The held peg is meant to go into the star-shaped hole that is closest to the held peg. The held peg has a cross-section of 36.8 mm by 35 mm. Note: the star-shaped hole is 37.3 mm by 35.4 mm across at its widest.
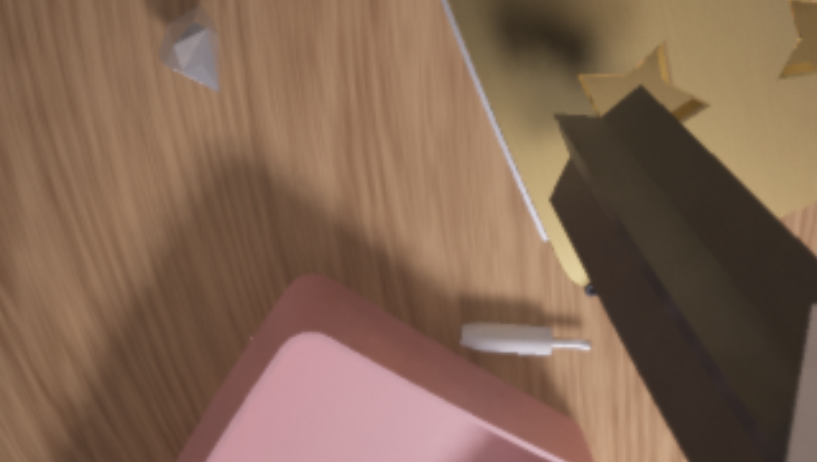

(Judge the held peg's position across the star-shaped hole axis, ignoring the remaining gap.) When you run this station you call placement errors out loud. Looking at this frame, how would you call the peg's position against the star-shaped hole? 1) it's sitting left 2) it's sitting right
1
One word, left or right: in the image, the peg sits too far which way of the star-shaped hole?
left
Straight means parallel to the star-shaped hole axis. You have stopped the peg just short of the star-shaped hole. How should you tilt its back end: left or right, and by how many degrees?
Left, 2°
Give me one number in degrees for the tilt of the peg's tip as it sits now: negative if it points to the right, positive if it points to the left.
+2°
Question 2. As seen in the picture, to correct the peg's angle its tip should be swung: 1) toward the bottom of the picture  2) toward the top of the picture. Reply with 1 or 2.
2
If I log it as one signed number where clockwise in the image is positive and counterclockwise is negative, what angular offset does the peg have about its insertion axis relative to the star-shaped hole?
5°
